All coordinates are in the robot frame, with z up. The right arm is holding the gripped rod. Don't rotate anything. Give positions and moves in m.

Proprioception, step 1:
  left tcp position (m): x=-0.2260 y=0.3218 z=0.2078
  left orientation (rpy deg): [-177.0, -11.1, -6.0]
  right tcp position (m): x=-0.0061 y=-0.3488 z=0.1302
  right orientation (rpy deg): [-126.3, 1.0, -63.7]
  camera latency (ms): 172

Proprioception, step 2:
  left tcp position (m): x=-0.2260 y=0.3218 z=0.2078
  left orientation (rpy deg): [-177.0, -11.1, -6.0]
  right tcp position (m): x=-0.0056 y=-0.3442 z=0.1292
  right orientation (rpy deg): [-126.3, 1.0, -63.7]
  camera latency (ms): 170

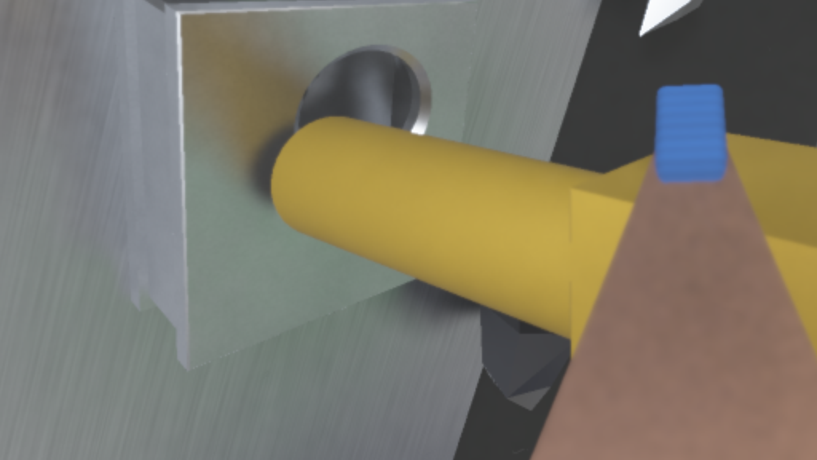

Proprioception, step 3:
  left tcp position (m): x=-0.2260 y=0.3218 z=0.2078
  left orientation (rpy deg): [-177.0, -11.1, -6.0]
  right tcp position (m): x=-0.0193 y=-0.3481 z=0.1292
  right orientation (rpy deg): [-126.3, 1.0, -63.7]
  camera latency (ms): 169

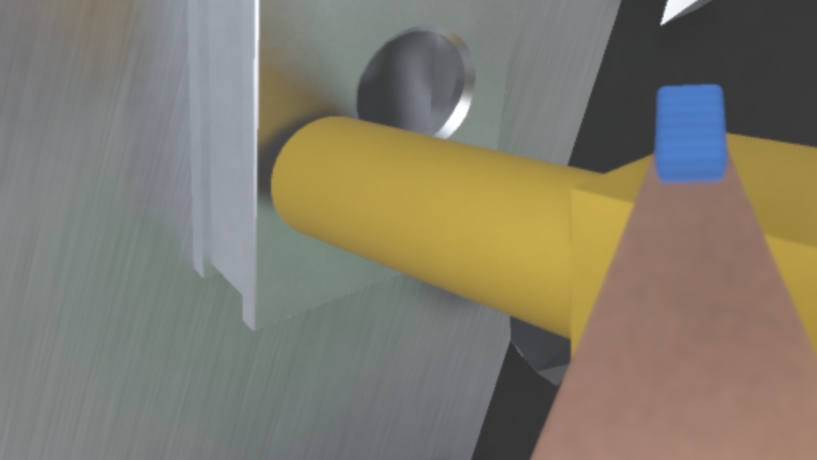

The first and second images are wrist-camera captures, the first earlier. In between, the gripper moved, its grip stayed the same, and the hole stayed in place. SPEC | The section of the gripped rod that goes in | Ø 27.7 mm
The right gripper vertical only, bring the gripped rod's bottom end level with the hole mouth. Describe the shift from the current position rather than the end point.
x=0.0000 y=0.0000 z=-0.0045

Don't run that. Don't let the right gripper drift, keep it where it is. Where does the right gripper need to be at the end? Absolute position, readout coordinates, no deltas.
x=-0.0193 y=-0.3481 z=0.1292
